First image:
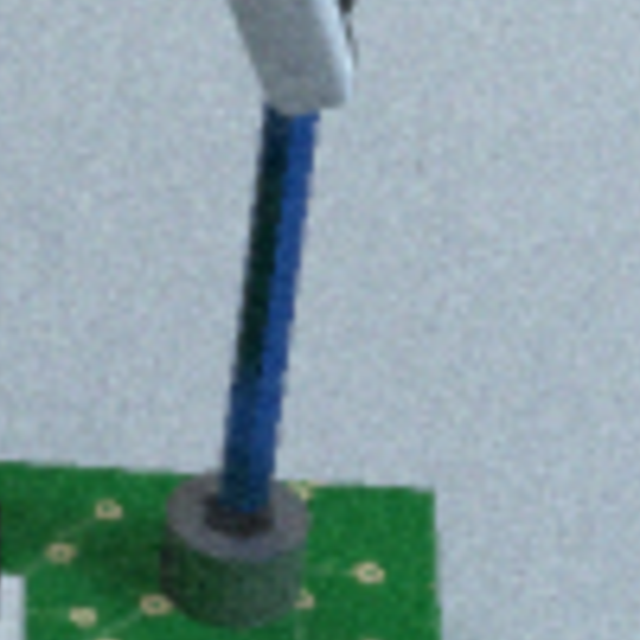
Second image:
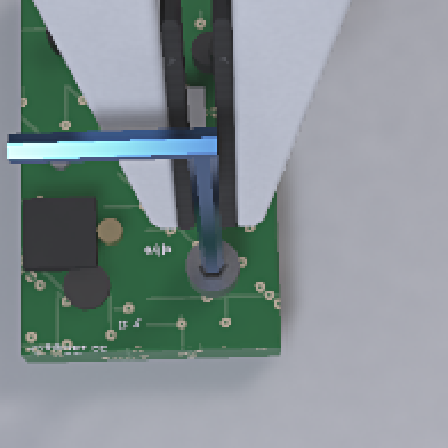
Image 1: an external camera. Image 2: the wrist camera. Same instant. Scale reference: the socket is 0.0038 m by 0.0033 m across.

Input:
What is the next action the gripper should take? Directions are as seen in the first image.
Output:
It's lined up and straight, so slide it straight in.

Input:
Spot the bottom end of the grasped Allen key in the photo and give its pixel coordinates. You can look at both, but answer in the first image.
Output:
[243, 497]

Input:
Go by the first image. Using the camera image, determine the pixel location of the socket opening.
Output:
[238, 514]

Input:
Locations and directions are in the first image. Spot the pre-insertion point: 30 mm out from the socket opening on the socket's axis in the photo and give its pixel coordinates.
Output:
[295, 69]

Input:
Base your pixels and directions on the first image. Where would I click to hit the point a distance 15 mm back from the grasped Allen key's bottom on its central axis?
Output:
[270, 279]

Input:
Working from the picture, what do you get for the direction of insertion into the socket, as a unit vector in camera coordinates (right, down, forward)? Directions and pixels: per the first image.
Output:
[-0.03, 0.74, 0.67]

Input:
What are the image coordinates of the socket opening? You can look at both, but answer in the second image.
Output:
[212, 265]

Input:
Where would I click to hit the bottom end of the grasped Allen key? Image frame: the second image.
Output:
[212, 264]

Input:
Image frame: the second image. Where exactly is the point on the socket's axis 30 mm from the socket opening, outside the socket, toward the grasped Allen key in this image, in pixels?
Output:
[207, 212]

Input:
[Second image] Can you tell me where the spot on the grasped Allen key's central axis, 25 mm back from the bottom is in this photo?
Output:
[208, 220]

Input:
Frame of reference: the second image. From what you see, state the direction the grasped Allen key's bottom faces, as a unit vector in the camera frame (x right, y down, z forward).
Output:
[0.03, 0.19, 0.98]

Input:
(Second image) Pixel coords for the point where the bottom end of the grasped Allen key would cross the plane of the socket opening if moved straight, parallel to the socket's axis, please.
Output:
[212, 266]

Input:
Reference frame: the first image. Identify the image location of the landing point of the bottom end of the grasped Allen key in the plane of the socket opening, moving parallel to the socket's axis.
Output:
[240, 515]
